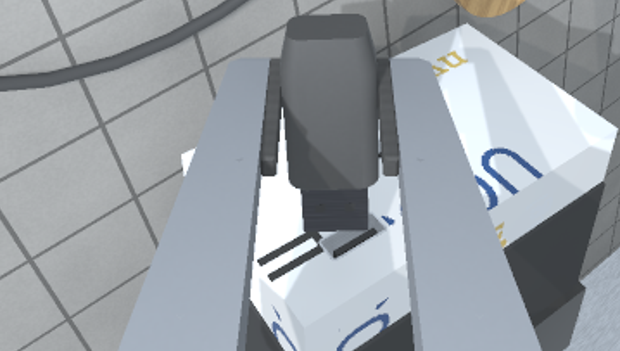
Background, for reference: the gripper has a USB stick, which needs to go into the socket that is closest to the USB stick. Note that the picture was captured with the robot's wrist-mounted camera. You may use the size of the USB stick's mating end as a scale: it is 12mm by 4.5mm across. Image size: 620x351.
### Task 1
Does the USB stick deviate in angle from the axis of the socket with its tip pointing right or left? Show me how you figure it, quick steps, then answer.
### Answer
Tip at (336, 223)
30 mm back along its center line: (329, 86)
If it were straight, that would be at (336, 101)
The difference has a component of 7.9 px left
At about 6.01 px/mm, that's 7.9 / 6.01 = 1.3 mm
Its rear end leans asin(1.3 / 30) = 2° that way, so its tip points right
Final answer: right
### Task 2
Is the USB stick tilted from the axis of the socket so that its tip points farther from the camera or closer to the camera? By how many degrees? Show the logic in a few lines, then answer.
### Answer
If it were straight, the USB stick would be seen about 39° from end-on
It's seen about 47° from end-on
Its rear end leans 47 - 39 = 8° farther from the camera, so its tip points closer to the camera
Final answer: closer, 8°
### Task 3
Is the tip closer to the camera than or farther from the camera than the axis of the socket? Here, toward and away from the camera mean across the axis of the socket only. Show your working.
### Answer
Tip at (336, 223), socket at (353, 235)
Gap along the axis ≈ 7.1 mm
Pushed straight in, it lands at (336, 248)
Its miss has a component of 13.3 px closer to the camera
Scale that way ≈ 4.36 px/mm
Offset = 13.3 / 4.36 = 3.1 mm
Final answer: closer
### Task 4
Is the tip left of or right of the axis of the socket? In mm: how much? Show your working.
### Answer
Tip at (336, 223), socket at (353, 235)
Gap along the axis ≈ 7.1 mm
Pushed straight in, it lands at (336, 248)
Its miss has a component of 16.9 px left
Scale that way ≈ 5.2 px/mm
Offset = 16.9 / 5.2 = 3.2 mm
Final answer: left, 3.2 mm
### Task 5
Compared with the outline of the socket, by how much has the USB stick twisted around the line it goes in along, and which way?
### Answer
Clockwise, 35°.
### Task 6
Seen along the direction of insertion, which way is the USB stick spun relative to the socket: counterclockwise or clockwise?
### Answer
It's spun clockwise.
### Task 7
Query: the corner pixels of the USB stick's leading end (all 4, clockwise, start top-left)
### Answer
(304, 215), (368, 213), (369, 231), (303, 233)
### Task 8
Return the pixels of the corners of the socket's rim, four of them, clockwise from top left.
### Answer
(320, 242), (370, 212), (385, 228), (334, 259)
